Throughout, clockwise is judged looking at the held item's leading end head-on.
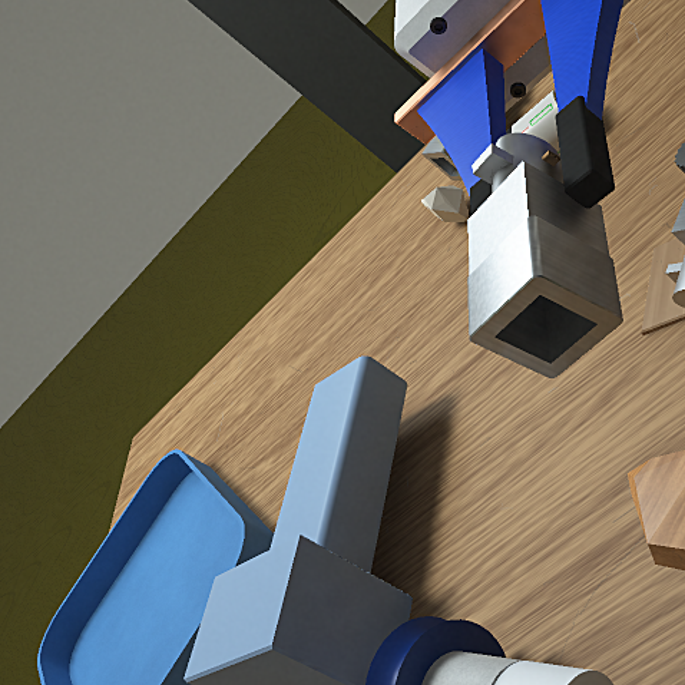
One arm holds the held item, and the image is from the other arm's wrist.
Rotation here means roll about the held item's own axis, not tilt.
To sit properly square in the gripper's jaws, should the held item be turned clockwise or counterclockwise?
Clockwise
